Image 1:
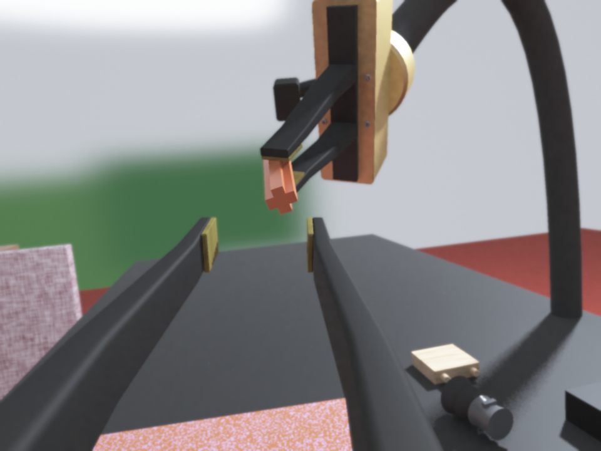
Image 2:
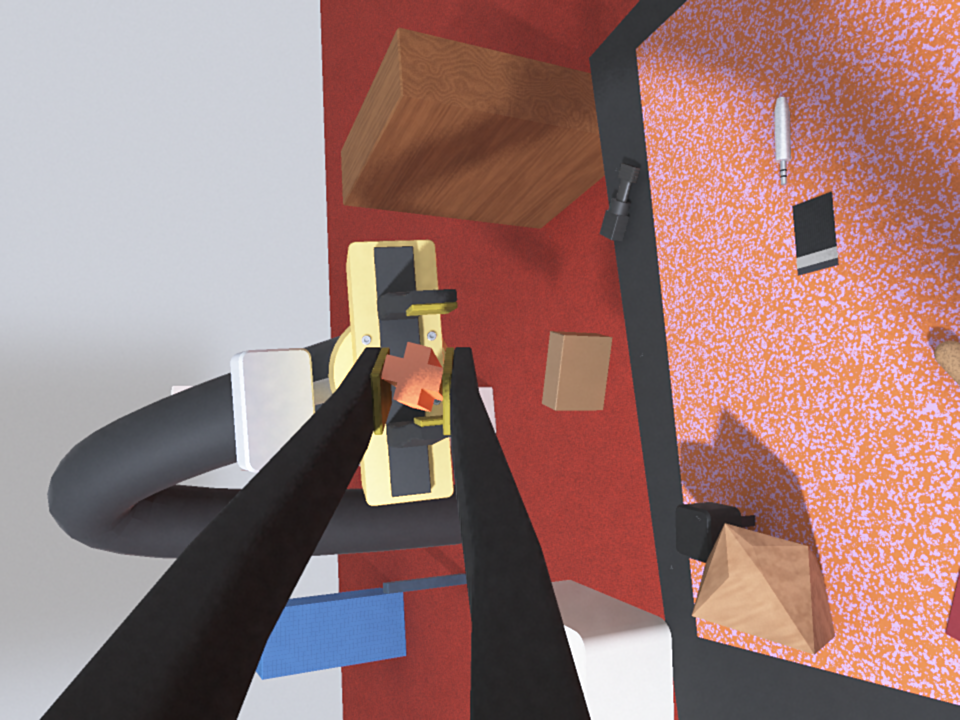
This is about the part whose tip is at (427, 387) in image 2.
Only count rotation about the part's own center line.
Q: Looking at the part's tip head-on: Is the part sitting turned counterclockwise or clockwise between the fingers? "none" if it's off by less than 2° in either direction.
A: counterclockwise
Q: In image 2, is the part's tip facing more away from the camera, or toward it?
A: away
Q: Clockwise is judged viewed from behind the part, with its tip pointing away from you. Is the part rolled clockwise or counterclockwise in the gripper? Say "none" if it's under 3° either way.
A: clockwise
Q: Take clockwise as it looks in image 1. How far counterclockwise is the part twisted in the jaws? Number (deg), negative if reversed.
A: 14
